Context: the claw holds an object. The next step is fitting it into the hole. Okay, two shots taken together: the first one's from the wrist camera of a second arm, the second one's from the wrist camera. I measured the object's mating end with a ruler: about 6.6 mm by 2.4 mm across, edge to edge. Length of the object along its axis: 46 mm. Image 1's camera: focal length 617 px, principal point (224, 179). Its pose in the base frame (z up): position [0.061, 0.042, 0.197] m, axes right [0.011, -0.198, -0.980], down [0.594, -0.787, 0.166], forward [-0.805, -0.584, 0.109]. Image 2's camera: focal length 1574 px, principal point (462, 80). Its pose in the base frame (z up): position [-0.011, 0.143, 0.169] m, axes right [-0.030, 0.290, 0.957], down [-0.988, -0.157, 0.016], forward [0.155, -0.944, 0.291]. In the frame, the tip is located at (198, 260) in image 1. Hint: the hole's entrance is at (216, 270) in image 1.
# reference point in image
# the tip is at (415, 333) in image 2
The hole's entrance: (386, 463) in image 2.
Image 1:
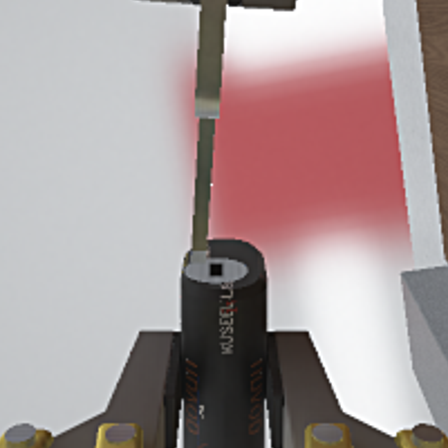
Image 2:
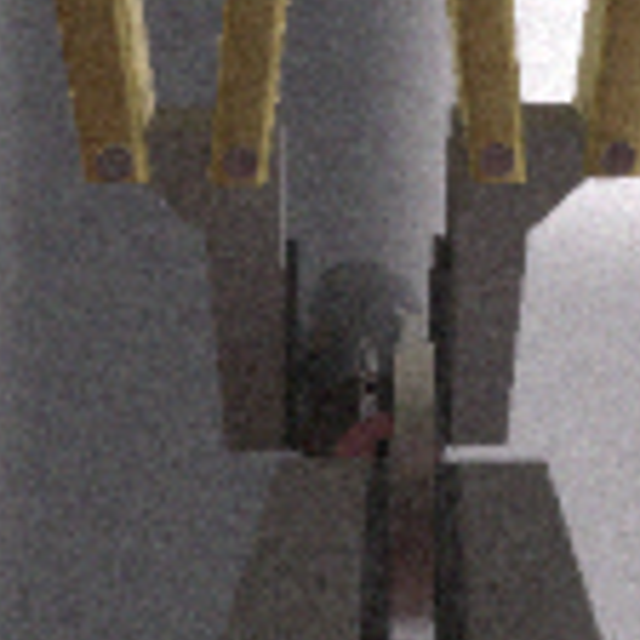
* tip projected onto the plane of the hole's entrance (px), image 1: (199, 318)
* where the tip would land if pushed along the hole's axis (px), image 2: (409, 299)
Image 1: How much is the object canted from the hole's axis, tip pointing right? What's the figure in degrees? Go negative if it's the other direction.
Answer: -4
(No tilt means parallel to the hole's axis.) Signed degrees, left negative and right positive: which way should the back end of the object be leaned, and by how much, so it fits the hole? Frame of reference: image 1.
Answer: -4°
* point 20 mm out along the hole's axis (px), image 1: (215, 172)
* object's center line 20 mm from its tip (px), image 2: (414, 412)
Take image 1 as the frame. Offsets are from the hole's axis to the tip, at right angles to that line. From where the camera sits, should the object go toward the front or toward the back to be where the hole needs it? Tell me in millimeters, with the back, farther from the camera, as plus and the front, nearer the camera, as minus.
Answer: +20.5 mm
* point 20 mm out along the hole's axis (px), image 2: (395, 550)
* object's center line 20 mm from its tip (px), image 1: (206, 139)
